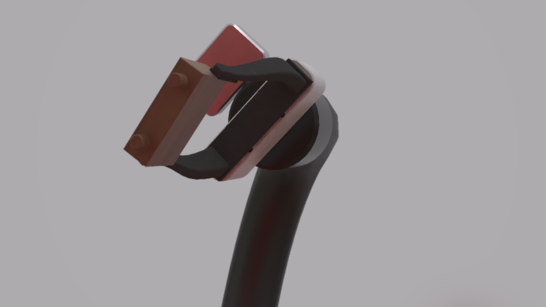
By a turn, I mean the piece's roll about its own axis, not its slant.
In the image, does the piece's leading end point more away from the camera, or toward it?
toward
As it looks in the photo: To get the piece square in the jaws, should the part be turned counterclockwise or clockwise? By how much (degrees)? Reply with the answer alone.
9° clockwise
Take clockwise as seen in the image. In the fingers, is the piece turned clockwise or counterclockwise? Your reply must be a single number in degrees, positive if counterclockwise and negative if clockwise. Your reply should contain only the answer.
9
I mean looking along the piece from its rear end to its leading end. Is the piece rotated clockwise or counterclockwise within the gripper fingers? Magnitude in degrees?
9° clockwise
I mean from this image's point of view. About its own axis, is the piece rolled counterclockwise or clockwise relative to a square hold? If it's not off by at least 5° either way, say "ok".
counterclockwise
